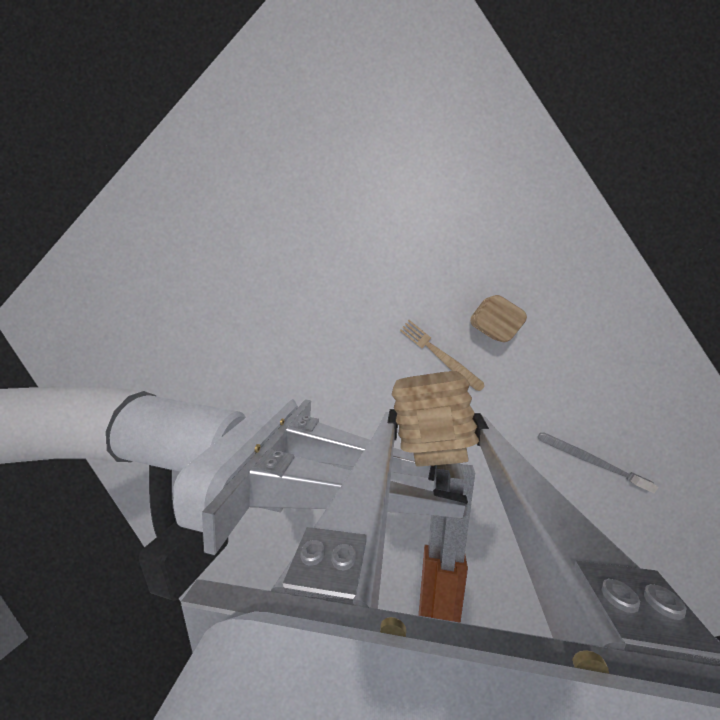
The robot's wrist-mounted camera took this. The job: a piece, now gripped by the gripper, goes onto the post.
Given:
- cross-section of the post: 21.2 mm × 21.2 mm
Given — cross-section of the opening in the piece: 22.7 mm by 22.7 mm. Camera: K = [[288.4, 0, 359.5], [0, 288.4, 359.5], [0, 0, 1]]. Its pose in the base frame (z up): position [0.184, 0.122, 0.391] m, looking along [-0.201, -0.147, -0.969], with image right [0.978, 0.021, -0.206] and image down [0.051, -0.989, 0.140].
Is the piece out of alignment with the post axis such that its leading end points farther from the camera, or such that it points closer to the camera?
closer
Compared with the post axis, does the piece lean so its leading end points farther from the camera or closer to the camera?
closer
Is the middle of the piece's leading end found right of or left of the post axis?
left
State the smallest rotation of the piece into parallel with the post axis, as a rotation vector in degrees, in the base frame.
[10, 1, -13]
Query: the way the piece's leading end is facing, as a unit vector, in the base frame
[0.21, -0.98, 0.06]
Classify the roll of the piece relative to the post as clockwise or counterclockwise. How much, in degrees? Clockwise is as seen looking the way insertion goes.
0°
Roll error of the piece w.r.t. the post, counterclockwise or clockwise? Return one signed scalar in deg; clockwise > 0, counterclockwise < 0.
0
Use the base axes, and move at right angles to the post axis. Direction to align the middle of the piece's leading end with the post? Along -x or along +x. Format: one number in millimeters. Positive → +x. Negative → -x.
9.4
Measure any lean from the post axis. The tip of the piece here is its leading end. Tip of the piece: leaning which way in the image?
Right
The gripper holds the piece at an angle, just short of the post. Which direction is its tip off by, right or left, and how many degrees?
Right, 14 degrees
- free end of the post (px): (455, 467)
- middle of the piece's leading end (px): (439, 454)
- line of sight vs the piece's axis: 68°
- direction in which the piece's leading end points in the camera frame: [0.17, 0.98, 0.04]
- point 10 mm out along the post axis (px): (456, 451)
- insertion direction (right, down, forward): [-0.01, 0.97, 0.26]
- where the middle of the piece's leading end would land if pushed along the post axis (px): (438, 465)
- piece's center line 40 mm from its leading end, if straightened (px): (445, 390)
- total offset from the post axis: 9.4 mm
